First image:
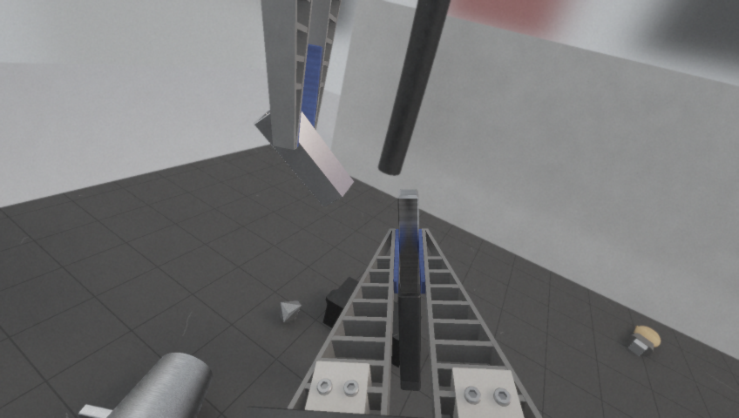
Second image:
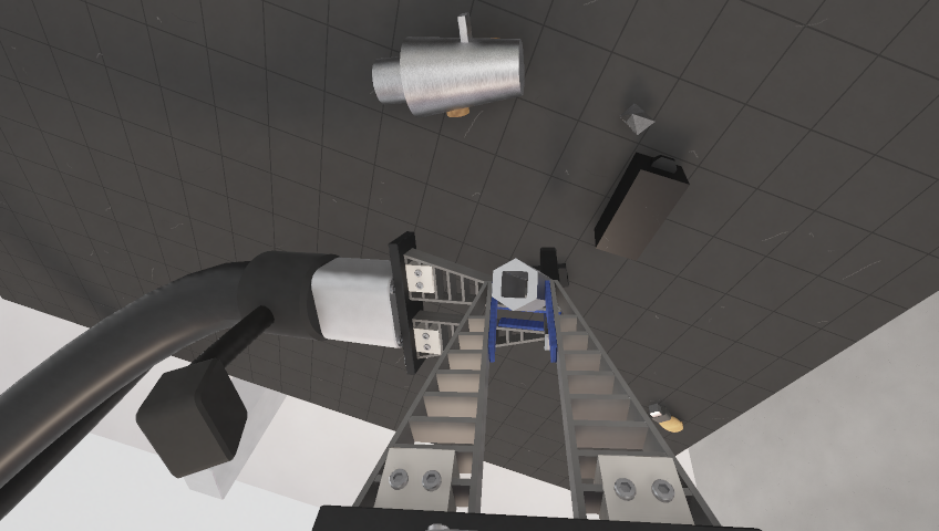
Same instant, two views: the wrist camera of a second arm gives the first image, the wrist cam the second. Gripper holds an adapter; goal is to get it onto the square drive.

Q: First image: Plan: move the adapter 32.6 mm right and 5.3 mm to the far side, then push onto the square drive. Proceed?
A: No. Swing the adapter's back end 28.9° right and 7.9° to the far side, pivoting on its leading end. Then make that move, and guide it straight on.
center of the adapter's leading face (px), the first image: [336, 191]
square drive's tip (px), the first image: [408, 192]
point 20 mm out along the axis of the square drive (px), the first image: [407, 149]
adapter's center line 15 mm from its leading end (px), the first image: [315, 165]
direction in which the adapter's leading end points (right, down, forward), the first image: [0.53, 0.71, 0.46]
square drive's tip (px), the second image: [554, 343]
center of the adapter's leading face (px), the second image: [535, 290]
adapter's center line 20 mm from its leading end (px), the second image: [526, 287]
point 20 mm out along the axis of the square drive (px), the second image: [555, 367]
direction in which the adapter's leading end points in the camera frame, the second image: [0.34, 0.11, 0.94]
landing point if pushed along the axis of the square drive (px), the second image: [535, 286]
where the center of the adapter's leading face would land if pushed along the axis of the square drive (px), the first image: [337, 201]
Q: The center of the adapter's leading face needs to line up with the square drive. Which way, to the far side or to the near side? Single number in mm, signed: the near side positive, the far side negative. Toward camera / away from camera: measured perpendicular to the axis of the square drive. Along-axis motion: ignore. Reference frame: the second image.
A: -32.1
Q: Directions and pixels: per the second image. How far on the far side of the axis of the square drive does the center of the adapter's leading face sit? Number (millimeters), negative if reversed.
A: -32.1
